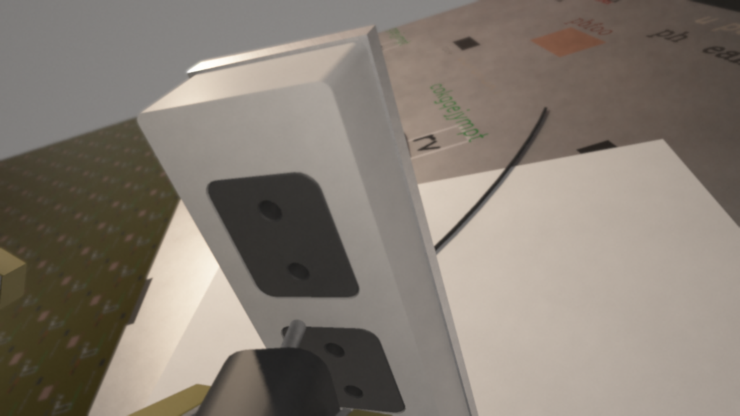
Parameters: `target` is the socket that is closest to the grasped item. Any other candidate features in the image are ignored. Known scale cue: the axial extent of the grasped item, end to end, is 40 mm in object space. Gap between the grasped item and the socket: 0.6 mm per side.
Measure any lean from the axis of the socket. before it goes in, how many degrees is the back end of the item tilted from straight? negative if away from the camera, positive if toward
+14°

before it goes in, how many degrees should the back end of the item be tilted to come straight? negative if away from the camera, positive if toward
-14°

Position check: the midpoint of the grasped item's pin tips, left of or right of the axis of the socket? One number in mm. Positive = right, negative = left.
-11.8

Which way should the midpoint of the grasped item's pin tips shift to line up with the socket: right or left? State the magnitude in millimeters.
right, 11.8 mm

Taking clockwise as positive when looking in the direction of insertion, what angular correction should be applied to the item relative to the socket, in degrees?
-3°

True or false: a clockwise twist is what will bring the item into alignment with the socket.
False

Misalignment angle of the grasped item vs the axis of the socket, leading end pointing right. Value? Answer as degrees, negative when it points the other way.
-5

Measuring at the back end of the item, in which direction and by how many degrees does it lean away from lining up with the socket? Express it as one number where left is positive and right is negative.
-5°

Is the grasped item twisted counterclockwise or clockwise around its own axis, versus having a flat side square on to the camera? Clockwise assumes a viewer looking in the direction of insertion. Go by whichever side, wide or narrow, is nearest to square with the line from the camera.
counterclockwise

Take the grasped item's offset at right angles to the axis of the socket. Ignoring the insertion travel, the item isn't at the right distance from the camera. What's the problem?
It's too close to the camera.

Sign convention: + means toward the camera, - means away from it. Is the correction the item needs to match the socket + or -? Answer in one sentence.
The correction is -.
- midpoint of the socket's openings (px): x=344, y=371
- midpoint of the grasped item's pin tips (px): x=306, y=352
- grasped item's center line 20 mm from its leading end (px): x=286, y=410
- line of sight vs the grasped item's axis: 44 degrees
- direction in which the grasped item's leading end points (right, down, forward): [0.13, -0.42, 0.90]
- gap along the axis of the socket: 5.6 mm
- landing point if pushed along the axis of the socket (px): x=314, y=336
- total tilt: 14 degrees
